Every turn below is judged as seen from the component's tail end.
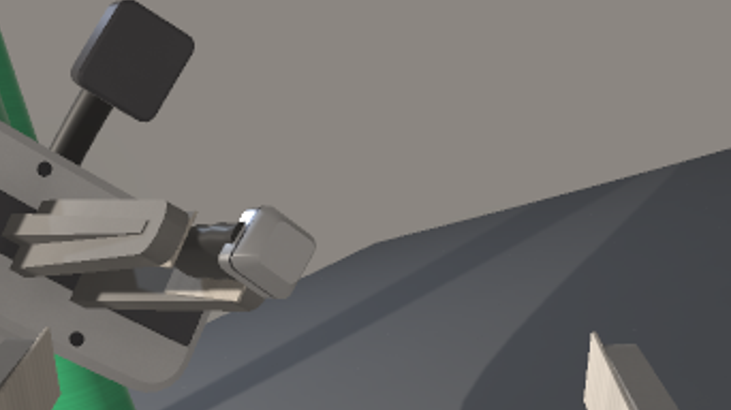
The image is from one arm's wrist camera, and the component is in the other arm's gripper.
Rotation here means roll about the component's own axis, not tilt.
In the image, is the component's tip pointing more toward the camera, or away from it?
Toward
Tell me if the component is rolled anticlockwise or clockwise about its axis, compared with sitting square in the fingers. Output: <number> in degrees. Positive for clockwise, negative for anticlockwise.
-7.1
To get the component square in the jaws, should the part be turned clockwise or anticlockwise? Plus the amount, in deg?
7.1 degrees clockwise
